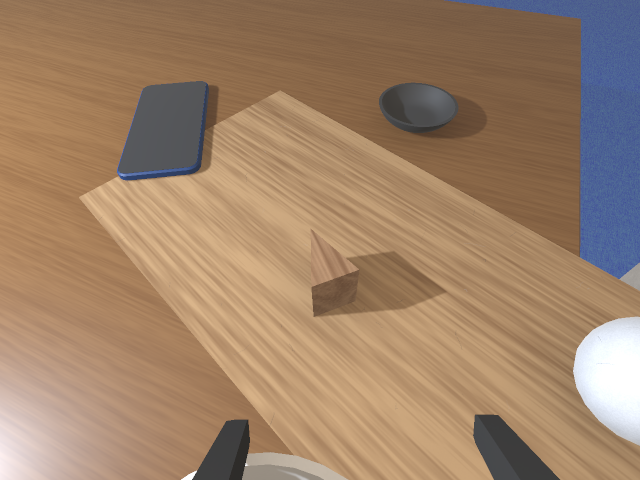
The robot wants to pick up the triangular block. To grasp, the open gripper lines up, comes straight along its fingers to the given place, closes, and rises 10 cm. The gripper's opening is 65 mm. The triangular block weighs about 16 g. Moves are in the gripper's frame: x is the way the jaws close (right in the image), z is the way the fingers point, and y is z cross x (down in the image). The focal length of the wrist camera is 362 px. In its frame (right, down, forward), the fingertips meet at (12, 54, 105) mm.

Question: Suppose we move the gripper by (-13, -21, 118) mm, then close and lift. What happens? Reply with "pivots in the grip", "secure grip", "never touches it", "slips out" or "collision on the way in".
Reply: never touches it

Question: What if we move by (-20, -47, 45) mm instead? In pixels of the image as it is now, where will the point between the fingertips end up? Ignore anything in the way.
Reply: (296, 238)

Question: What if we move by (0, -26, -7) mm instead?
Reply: (364, 360)
